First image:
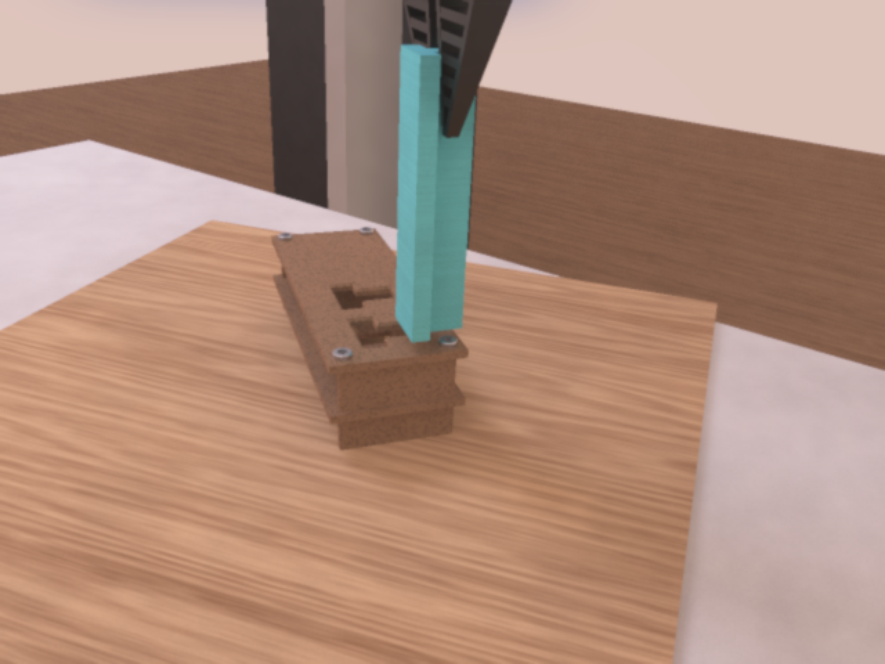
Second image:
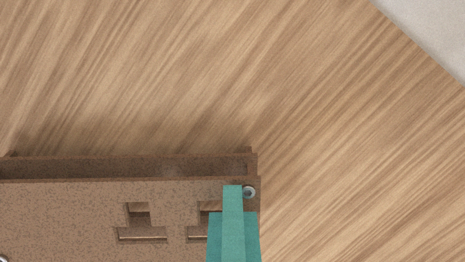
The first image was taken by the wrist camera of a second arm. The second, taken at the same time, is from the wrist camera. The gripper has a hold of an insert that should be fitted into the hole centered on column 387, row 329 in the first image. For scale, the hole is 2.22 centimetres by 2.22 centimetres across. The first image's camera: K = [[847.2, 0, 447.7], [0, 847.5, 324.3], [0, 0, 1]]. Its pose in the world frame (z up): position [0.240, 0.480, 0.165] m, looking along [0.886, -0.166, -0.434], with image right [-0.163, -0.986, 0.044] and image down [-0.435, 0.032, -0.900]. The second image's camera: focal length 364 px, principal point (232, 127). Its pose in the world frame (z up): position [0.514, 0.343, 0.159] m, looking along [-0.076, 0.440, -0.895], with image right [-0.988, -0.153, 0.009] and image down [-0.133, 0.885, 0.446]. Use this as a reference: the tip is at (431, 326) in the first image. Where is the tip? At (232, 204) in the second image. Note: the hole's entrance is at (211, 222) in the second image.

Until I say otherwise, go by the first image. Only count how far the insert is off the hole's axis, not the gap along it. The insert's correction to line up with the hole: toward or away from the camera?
Away

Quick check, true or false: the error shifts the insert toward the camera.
True

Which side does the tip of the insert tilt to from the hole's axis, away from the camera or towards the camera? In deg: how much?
0°
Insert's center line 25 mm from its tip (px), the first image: (434, 258)
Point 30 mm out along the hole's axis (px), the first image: (388, 249)
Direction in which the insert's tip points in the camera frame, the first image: [-0.04, 0.90, 0.43]
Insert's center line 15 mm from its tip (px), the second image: (233, 230)
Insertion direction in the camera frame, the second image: [-0.01, -0.45, 0.89]
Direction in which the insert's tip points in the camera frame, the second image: [-0.01, -0.45, 0.89]
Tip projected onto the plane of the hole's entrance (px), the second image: (232, 198)
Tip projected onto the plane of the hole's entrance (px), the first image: (430, 337)
